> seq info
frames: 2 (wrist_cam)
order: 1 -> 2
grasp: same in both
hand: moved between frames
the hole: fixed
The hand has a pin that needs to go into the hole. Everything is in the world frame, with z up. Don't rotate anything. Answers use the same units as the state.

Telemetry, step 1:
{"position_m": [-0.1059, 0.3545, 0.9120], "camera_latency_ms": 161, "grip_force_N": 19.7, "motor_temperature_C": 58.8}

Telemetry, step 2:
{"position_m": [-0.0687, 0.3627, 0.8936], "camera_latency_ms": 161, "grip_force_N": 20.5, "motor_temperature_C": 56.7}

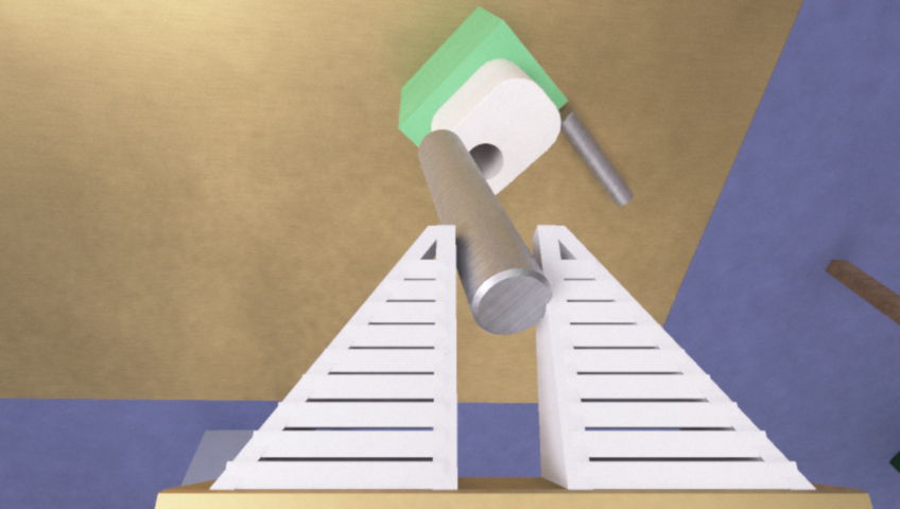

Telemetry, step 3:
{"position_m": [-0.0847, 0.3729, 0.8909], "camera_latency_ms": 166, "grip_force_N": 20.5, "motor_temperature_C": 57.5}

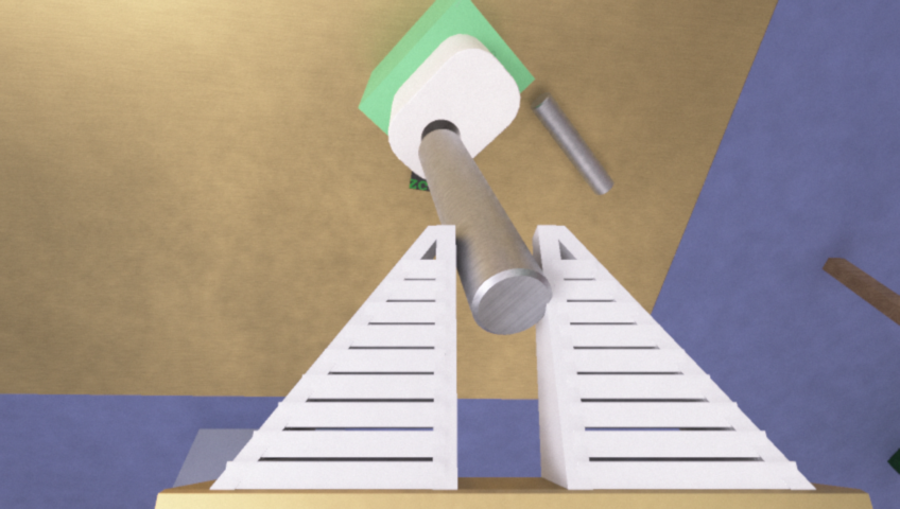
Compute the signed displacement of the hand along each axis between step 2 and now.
[-0.0160, 0.0102, -0.0027]

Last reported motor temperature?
57.5 C

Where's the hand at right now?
[-0.0847, 0.3729, 0.8909]
